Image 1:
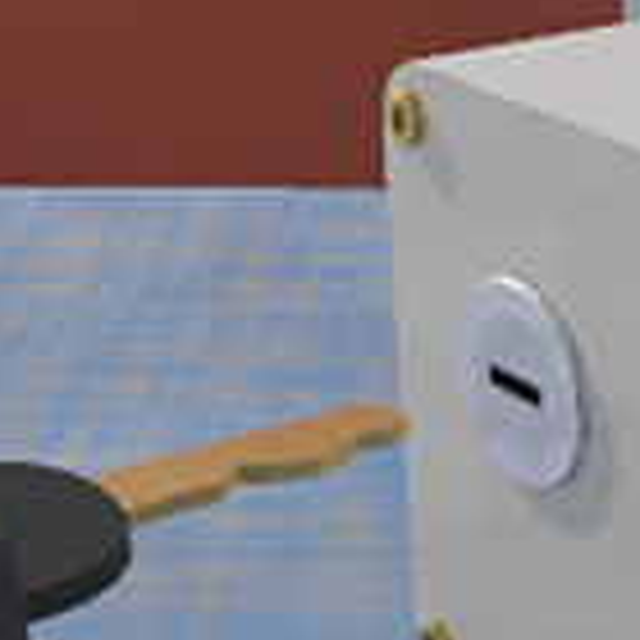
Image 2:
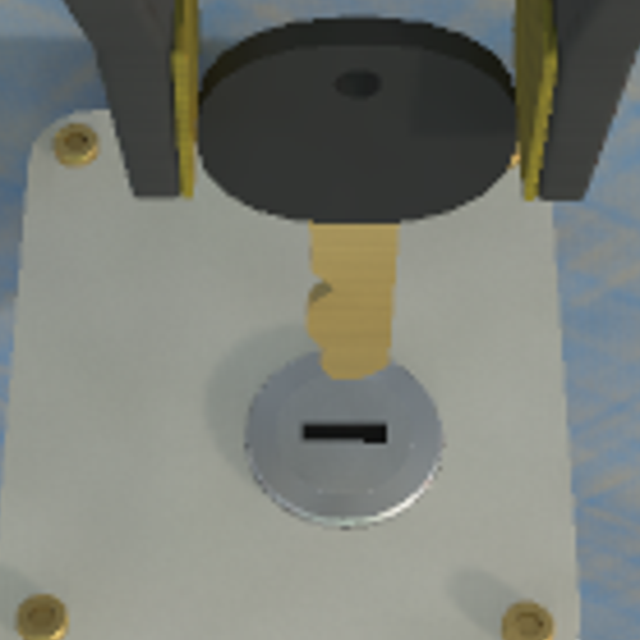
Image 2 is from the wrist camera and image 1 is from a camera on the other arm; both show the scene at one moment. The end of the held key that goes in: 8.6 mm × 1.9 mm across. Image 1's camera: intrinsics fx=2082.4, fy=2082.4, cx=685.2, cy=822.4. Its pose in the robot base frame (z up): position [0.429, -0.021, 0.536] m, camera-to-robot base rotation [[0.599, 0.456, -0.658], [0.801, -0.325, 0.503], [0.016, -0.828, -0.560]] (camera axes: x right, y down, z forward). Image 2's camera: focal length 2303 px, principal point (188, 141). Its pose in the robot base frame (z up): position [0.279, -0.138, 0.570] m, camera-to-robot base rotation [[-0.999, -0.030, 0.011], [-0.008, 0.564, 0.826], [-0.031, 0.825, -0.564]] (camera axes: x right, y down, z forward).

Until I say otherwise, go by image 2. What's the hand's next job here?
It's lined up and straight, so guide it straight in.
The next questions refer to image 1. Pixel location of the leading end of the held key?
(401, 420)
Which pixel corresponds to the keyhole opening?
(515, 386)
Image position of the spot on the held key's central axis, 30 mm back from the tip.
(112, 503)
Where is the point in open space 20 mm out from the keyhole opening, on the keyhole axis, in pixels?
(340, 435)
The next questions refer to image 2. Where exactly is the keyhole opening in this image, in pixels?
(344, 432)
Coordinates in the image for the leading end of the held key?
(345, 371)
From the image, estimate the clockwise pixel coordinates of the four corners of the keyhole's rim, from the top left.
(301, 422), (386, 423), (386, 442), (301, 441)
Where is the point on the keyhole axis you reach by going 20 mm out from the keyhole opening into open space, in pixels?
(348, 341)
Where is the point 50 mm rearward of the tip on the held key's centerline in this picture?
(357, 87)
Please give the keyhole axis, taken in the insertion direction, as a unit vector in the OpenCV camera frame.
[0.03, 0.56, 0.82]
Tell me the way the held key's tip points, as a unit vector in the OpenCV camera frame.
[0.04, 0.57, 0.82]
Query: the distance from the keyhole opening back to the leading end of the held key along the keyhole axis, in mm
13.4 mm
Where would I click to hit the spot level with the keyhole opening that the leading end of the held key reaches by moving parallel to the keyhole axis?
(342, 431)
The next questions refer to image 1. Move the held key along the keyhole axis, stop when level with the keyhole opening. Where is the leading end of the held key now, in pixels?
(516, 387)
